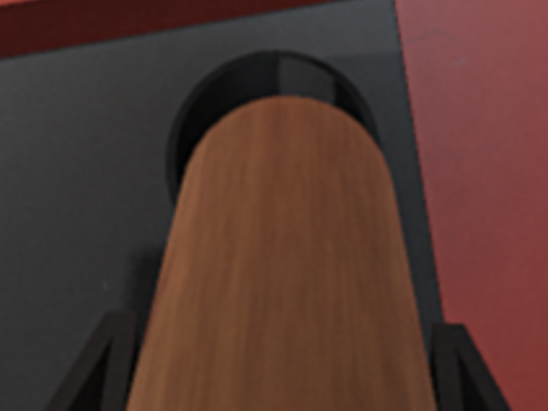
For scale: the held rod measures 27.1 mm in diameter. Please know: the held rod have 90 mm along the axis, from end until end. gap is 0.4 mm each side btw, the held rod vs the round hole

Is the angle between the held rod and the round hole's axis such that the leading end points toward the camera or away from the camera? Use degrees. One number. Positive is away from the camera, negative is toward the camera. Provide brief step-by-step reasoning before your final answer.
If it were straight, the held rod would be seen about 18° from end-on
It's seen about 19° from end-on
Its back end leans 19 - 18 = 1° away from the camera, so its leading end points toward the camera
Answer: -1
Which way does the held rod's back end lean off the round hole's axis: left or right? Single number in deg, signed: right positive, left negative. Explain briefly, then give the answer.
Leading end at (287, 204)
30 mm back along its center line: (285, 304)
If it were straight, that would be at (312, 295)
The difference has a component of 28.8 px left
At about 9.51 px/mm, that's 28.8 / 9.51 = 3.0 mm
Its back end leans asin(3.0 / 30) = 6° that way, so its leading end points right
Answer: -6
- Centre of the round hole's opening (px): (274, 160)
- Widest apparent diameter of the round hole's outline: 204 px
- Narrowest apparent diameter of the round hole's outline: 195 px
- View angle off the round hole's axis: 16°
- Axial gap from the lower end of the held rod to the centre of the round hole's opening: 19.4 mm
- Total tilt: 6°
